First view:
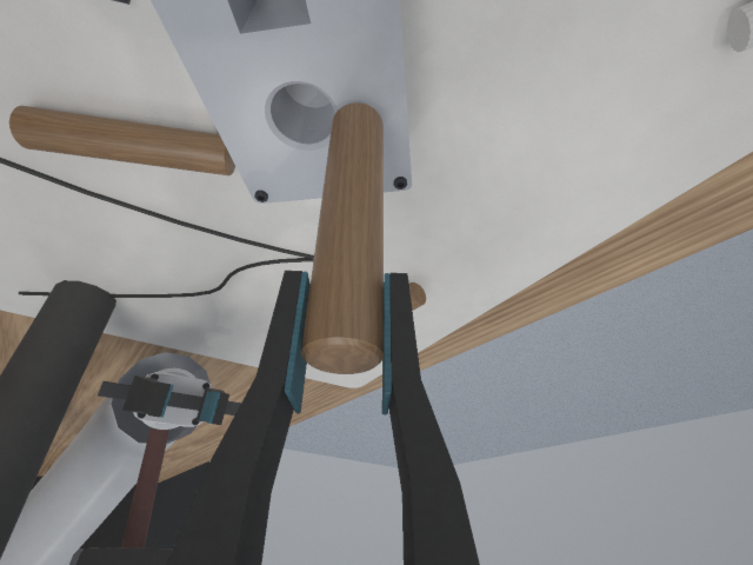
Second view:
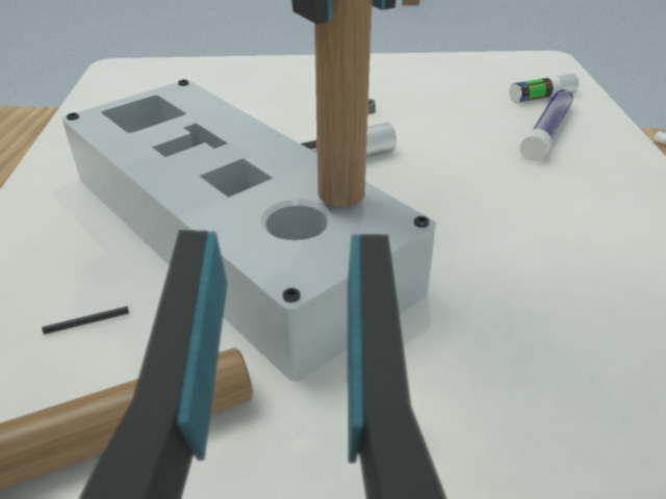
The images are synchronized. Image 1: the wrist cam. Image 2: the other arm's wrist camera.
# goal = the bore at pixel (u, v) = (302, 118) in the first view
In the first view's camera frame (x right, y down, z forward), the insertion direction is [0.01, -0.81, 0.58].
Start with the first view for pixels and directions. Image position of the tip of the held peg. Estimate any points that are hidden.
[357, 125]
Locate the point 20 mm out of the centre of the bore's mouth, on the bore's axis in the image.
[296, 148]
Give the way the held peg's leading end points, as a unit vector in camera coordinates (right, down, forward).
[0.01, -0.82, 0.58]
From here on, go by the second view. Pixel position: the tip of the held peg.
[341, 195]
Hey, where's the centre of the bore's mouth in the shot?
[296, 218]
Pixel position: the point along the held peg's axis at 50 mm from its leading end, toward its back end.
[342, 87]
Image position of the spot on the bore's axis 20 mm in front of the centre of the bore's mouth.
[294, 178]
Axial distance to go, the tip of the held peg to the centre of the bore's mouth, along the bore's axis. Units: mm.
3.9 mm
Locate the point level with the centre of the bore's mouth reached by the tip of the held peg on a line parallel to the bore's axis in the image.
[341, 202]
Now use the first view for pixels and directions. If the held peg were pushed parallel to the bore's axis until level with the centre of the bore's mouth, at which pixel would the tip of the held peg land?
[358, 120]
